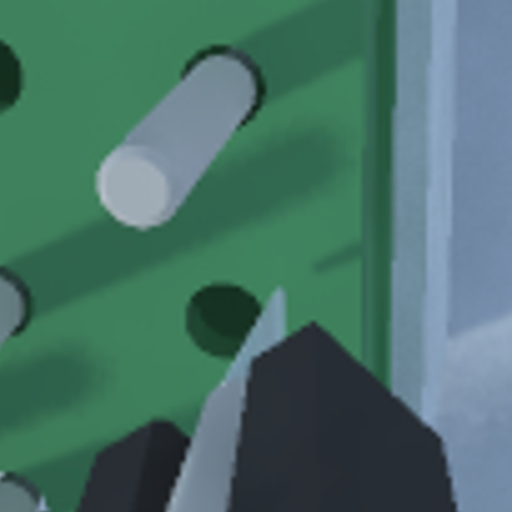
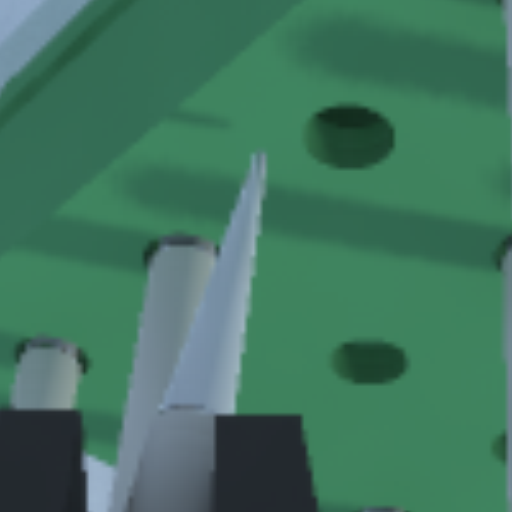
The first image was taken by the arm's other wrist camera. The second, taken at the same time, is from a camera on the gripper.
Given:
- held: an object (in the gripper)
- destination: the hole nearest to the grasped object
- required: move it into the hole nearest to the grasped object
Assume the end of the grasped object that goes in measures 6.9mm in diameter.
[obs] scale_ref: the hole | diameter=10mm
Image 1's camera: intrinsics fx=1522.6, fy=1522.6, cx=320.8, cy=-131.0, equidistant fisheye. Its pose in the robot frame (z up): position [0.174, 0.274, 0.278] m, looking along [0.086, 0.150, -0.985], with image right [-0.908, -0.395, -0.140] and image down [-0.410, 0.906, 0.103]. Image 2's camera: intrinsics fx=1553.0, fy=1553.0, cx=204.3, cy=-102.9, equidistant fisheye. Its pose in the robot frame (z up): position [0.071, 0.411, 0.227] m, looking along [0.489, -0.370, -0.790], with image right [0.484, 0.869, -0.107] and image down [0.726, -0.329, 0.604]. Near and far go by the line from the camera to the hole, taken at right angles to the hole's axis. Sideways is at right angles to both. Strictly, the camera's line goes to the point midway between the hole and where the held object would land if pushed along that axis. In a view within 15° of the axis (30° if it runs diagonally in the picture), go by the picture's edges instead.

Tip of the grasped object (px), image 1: [279, 293]
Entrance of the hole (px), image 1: [225, 321]
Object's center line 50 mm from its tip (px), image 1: [227, 480]
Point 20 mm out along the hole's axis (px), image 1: [188, 391]
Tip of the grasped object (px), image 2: [260, 156]
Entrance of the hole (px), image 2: [348, 137]
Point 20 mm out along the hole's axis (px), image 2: [340, 282]
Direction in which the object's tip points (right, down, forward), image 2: [0.20, -0.59, 0.78]
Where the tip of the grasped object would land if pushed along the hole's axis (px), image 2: [263, 132]
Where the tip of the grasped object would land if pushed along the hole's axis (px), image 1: [284, 282]
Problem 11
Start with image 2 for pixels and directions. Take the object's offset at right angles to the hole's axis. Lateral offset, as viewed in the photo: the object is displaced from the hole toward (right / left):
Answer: Left
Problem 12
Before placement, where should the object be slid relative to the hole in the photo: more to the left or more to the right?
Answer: It should be slid more to the right.
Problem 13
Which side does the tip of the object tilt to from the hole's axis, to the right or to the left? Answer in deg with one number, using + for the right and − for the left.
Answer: 5
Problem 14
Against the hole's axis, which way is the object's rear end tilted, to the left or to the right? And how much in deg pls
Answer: Left, 5 deg
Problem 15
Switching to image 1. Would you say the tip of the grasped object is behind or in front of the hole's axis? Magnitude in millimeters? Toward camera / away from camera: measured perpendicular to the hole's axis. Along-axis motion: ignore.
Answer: In front, 8.1 mm
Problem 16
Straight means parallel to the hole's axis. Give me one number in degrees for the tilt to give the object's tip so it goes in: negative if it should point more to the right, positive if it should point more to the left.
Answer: -3°
